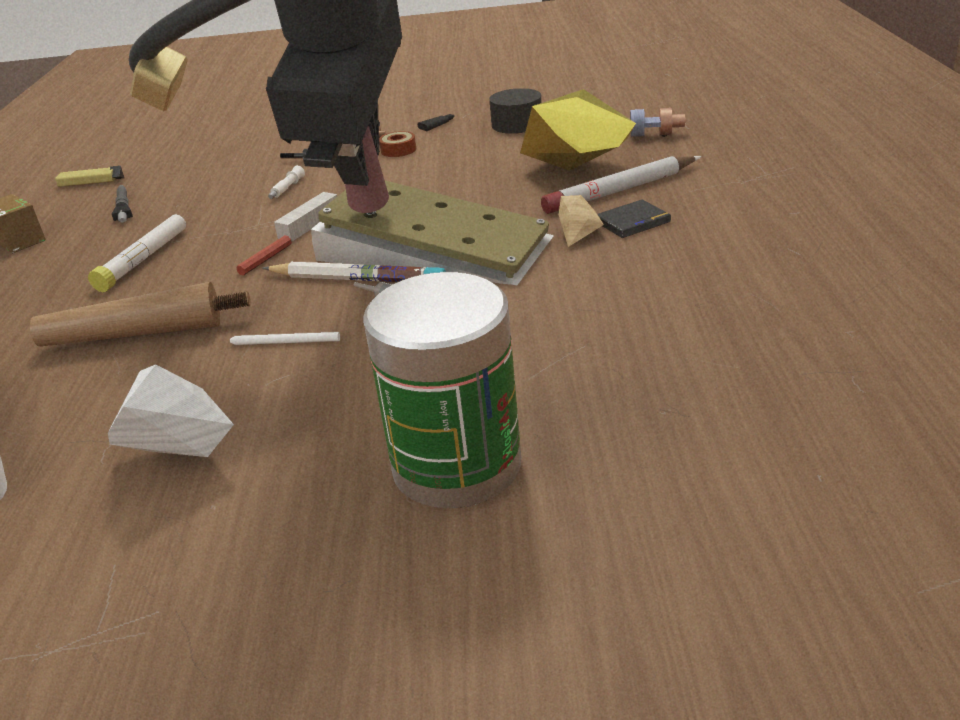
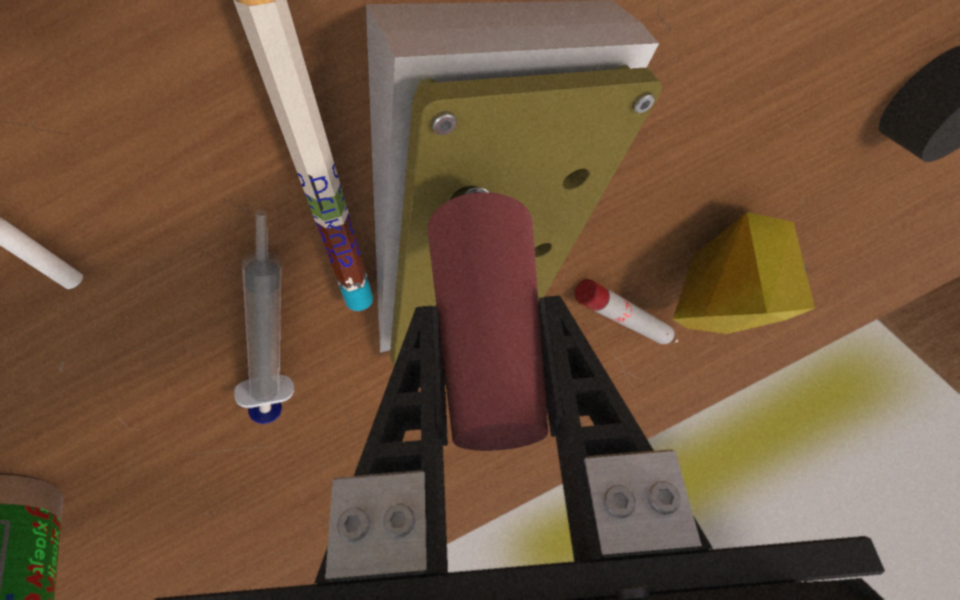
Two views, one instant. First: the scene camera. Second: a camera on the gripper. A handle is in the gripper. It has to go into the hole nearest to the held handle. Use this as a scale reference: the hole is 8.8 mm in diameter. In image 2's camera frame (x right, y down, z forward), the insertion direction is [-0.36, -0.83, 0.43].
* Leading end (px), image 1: [370, 211]
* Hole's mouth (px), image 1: [370, 214]
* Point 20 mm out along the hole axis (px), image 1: [370, 188]
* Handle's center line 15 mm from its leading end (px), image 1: [367, 194]
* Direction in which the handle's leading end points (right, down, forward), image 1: [0.07, 0.61, 0.79]
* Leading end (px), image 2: [477, 196]
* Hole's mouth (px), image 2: [465, 197]
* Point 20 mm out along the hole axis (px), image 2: [491, 253]
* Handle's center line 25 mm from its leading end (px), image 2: [484, 269]
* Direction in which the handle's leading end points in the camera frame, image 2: [-0.08, -0.85, 0.52]
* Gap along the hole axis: 1.2 mm
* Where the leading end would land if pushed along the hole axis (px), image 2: [475, 193]
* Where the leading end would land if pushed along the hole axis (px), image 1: [370, 212]
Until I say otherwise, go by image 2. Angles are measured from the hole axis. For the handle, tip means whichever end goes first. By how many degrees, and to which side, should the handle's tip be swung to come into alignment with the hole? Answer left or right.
15 degrees, left
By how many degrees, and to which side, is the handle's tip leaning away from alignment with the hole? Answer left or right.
15 degrees, right
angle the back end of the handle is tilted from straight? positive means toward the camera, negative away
+8°
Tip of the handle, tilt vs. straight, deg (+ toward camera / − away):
-8°
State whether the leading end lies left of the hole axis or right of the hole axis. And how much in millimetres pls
3.0 mm right
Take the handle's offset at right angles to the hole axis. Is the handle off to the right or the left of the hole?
It's off to the right.
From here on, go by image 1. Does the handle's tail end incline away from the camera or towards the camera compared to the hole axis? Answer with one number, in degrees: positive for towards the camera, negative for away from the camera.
15
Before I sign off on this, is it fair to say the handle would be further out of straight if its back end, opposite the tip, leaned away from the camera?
No
